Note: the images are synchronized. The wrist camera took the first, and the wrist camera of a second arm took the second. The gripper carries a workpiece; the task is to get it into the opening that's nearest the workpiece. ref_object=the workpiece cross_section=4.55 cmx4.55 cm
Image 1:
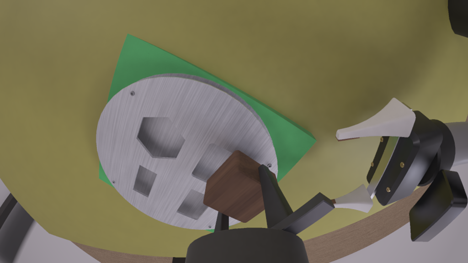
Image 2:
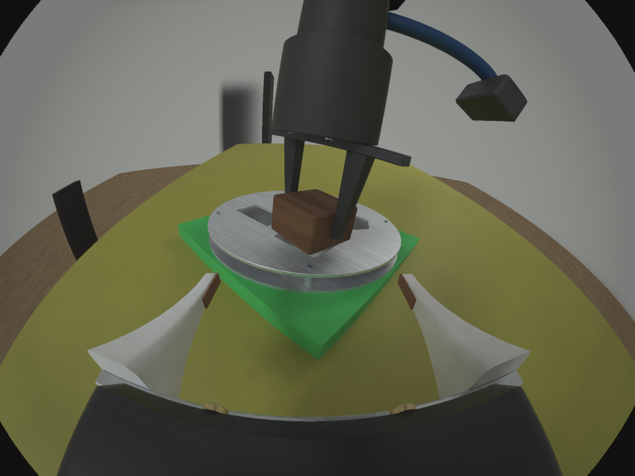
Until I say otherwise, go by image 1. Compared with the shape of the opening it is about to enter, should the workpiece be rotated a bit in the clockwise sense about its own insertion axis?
No

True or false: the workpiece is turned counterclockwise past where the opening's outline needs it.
False

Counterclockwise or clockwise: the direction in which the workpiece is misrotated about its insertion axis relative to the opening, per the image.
clockwise

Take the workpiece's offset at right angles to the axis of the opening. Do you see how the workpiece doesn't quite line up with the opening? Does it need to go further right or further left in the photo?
It needs to go further left.

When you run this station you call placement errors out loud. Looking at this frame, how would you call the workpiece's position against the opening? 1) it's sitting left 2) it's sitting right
2

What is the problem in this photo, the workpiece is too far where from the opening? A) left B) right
B

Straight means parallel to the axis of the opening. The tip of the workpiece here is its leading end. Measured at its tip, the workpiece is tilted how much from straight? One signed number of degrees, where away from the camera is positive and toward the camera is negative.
+2°

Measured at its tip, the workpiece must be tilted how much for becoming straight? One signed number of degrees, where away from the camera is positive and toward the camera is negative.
-2°

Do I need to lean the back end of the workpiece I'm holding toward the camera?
No.

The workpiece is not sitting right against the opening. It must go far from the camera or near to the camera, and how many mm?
Far from the camera, by 2.6 mm.

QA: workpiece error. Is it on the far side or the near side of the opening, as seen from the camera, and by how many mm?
Near side, 2.6 mm

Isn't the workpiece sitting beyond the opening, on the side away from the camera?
No
